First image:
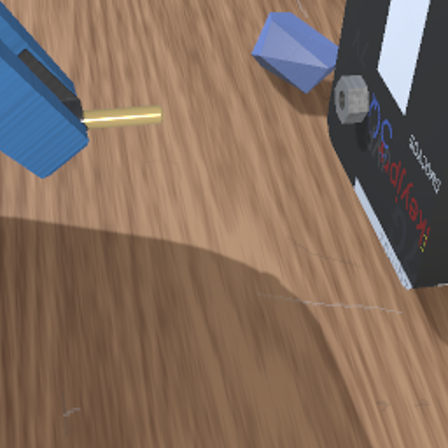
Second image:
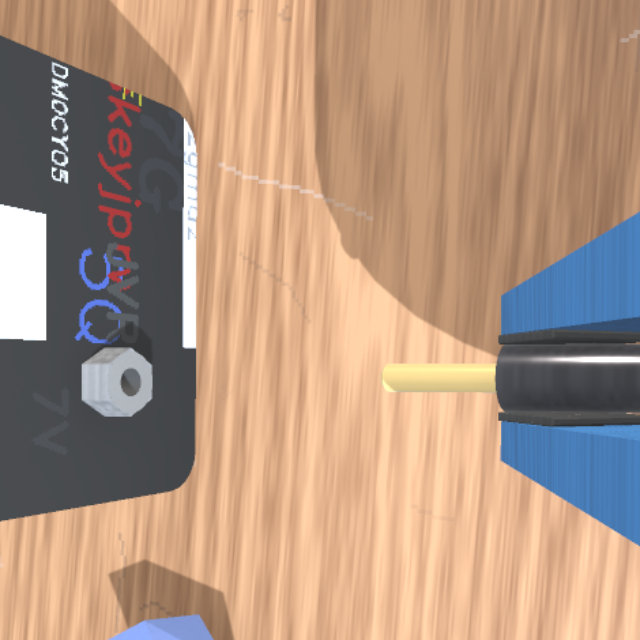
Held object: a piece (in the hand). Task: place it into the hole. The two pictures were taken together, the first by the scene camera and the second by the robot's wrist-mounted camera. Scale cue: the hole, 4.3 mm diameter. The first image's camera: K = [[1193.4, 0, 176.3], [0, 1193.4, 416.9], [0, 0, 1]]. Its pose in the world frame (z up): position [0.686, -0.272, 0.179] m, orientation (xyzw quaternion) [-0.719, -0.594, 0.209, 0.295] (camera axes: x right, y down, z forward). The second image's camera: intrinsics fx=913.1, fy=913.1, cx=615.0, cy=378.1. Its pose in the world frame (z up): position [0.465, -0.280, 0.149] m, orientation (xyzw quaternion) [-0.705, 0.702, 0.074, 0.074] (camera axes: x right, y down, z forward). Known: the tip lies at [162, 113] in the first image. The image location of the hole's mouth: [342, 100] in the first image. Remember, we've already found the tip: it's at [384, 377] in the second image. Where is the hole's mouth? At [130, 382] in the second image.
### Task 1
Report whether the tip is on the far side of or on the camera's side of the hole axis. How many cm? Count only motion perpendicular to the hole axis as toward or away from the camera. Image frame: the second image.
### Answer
Camera's side, 0.07 cm
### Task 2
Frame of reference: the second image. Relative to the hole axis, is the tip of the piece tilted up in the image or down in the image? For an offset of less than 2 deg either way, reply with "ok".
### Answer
ok
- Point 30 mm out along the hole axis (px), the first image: [213, 110]
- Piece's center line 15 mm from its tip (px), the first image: [94, 119]
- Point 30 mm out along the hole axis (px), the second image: [310, 383]
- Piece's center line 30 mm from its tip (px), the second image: [591, 378]
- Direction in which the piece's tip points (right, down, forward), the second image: [-0.98, 0.00, 0.21]
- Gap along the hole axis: 4.19 cm
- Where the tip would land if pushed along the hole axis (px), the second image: [127, 376]
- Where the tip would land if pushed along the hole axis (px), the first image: [343, 99]
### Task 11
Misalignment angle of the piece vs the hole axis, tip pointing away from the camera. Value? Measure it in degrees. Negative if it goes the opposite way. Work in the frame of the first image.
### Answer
0
